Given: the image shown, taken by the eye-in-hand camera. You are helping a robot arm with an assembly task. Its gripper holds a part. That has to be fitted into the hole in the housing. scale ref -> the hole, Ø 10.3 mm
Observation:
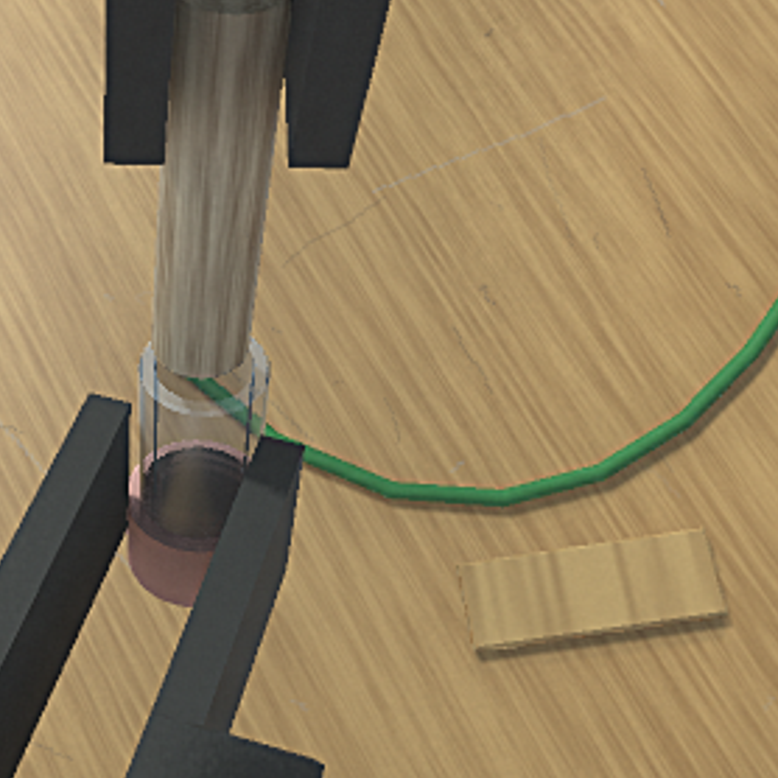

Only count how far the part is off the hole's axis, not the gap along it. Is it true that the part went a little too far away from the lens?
No

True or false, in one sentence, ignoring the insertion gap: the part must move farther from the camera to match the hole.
True, it must move farther from the camera.

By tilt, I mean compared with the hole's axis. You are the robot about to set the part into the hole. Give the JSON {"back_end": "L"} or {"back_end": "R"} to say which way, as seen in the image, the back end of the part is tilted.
{"back_end": "R"}

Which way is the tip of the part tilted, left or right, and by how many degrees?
Left, 2 degrees
